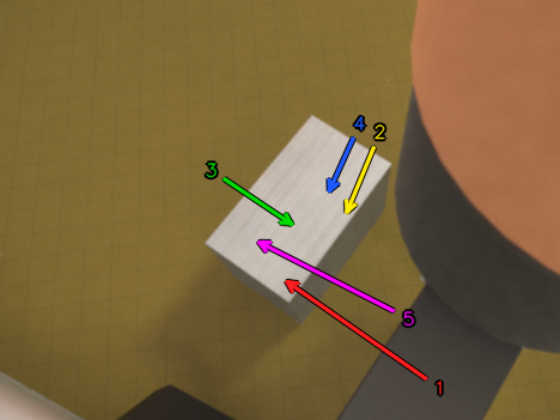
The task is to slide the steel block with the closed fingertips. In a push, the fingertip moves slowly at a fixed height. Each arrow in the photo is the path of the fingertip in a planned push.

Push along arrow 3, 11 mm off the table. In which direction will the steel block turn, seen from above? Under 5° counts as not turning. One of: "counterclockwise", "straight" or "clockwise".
straight
